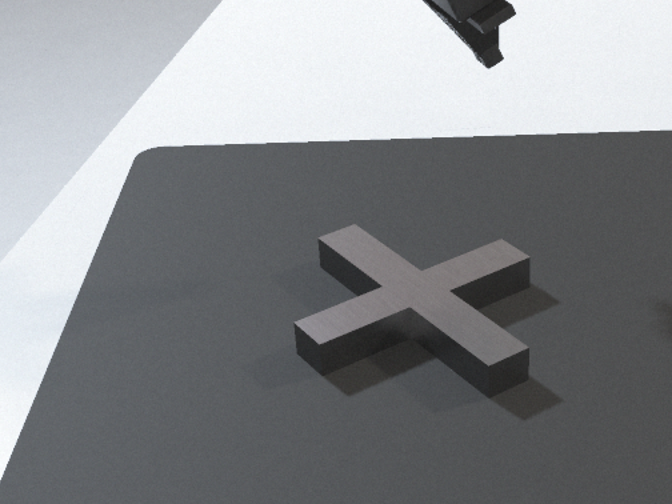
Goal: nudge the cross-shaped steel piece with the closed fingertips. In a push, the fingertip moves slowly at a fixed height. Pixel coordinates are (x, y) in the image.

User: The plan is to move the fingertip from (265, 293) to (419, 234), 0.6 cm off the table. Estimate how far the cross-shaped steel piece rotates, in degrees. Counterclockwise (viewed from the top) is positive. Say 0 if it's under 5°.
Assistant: -37
